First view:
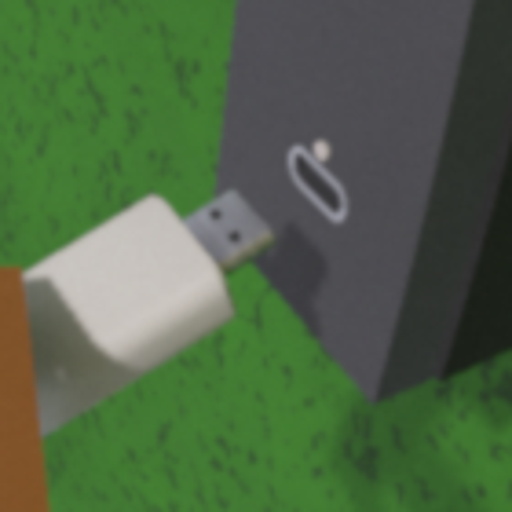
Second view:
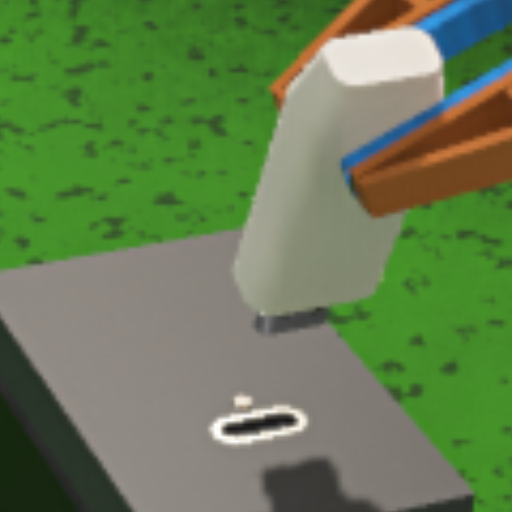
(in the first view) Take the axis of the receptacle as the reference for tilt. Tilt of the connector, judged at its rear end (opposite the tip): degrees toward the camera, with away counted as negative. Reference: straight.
-16°

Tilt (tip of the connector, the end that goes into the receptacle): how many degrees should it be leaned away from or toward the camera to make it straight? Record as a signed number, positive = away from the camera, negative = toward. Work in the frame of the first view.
16°

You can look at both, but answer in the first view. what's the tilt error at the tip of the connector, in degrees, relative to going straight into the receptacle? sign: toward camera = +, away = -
+16°

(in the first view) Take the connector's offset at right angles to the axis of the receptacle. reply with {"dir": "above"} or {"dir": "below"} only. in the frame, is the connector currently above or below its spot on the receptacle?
{"dir": "below"}

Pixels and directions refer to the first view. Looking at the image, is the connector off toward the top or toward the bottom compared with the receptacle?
It's off toward the bottom of the image.

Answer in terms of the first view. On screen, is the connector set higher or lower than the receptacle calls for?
lower

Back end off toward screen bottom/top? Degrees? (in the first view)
Toward screen bottom, 14°

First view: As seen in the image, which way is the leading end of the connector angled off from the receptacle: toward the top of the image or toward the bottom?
top

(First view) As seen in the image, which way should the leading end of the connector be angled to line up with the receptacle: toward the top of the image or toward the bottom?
bottom

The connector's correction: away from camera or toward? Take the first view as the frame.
Away from the camera.

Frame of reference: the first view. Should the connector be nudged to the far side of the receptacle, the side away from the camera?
Yes
